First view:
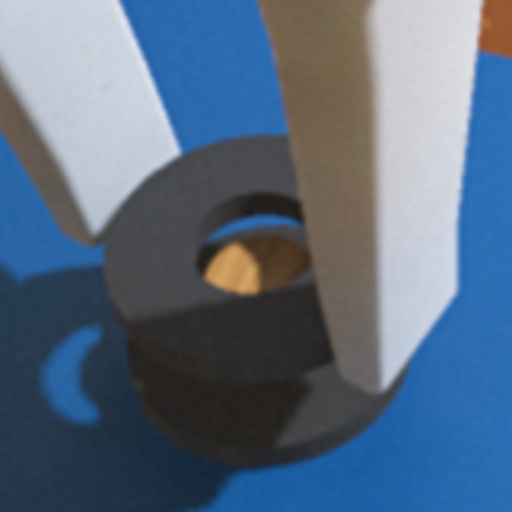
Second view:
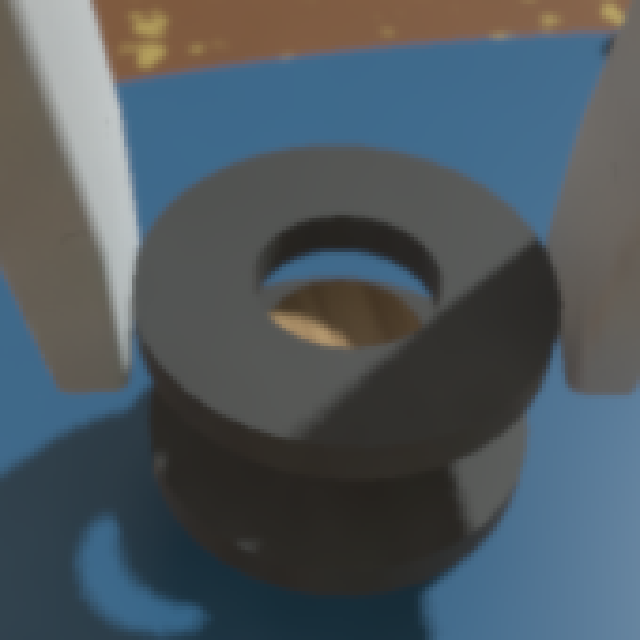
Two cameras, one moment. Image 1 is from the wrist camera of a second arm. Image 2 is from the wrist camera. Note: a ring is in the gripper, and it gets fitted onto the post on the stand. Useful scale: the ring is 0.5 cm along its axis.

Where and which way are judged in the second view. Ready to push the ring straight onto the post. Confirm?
Yes. It's lined up and straight, so guide it straight on.
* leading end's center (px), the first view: [260, 264]
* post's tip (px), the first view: [262, 278]
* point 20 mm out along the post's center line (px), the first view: [244, 170]
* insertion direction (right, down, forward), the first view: [-0.07, 0.69, 0.72]
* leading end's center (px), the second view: [345, 314]
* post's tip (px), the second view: [344, 335]
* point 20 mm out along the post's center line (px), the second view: [356, 163]
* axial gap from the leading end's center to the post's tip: 2.7 mm
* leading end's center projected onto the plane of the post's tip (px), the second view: [343, 334]
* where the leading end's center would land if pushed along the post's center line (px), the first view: [262, 278]
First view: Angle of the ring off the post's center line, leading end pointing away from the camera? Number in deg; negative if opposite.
0
